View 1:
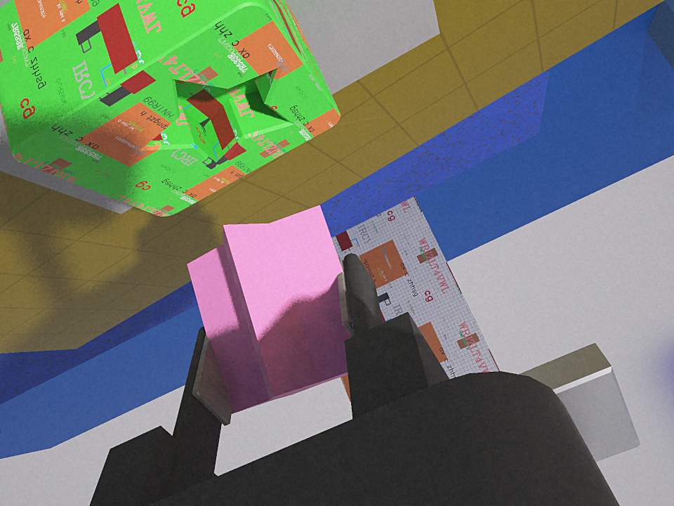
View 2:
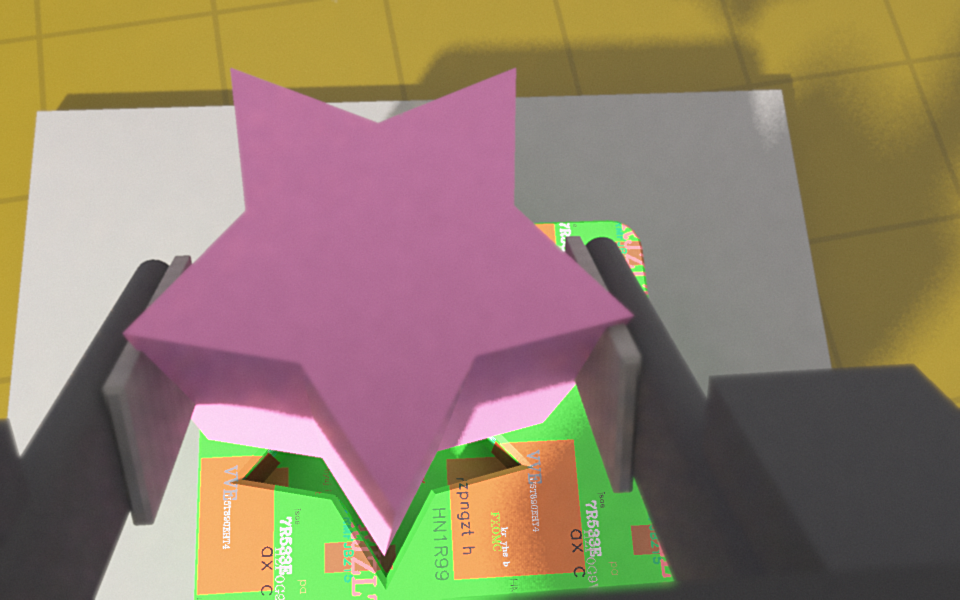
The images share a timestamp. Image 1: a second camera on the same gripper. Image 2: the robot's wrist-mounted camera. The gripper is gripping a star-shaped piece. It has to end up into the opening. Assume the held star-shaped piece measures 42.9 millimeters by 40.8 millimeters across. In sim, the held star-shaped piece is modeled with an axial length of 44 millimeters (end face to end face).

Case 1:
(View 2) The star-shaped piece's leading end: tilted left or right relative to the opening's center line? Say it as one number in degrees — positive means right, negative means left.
-4
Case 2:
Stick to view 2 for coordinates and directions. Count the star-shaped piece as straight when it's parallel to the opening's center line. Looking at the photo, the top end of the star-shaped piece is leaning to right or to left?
right
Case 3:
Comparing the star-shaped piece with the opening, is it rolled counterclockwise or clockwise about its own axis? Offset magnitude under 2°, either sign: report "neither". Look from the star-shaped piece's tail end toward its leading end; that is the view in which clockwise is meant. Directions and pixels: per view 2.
neither
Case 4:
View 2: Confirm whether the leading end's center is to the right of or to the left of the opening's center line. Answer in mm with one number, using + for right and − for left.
1.7
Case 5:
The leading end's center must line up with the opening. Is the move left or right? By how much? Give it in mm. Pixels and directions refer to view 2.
1.7 mm left
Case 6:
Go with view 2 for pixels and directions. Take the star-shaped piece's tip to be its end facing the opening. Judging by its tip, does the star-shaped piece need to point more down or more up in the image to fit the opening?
up
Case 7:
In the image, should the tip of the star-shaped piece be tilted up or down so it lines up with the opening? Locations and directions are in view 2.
up
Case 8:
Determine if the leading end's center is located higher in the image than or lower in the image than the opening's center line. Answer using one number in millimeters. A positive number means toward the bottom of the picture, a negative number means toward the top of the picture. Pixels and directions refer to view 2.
1.2
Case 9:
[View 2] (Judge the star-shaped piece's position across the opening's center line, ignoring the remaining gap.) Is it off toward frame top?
No
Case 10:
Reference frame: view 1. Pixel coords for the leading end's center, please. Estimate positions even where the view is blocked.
(262, 239)
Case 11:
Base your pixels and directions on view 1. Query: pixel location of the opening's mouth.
(223, 121)
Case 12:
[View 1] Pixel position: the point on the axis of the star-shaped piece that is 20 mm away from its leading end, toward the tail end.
(282, 304)
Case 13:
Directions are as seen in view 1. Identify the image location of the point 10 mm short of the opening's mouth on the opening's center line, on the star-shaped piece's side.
(233, 147)
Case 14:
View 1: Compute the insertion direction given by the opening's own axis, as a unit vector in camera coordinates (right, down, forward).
[-0.38, -0.88, 0.28]
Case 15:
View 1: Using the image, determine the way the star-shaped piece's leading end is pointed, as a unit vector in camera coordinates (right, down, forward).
[-0.32, -0.92, 0.24]
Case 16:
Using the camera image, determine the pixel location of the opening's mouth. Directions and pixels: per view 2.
(381, 426)
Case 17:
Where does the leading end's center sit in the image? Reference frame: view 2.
(377, 378)
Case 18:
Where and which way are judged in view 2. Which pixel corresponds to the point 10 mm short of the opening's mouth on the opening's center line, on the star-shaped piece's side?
(378, 415)
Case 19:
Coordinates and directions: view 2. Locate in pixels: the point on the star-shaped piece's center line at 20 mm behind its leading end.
(379, 331)
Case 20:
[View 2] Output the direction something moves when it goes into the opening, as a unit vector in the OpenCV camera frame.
[-0.04, 0.31, 0.95]
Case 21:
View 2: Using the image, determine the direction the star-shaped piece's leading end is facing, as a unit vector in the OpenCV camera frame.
[-0.11, 0.34, 0.94]
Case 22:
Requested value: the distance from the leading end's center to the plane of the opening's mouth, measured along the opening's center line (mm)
42.2
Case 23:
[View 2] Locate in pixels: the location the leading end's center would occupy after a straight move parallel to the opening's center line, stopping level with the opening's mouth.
(390, 432)
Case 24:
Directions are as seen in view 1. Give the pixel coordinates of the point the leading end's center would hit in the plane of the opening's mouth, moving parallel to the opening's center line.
(217, 121)
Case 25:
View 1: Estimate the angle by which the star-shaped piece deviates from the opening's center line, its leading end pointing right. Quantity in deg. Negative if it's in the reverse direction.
3
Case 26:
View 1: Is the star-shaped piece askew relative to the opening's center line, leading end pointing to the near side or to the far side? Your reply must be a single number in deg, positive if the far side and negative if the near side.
-3
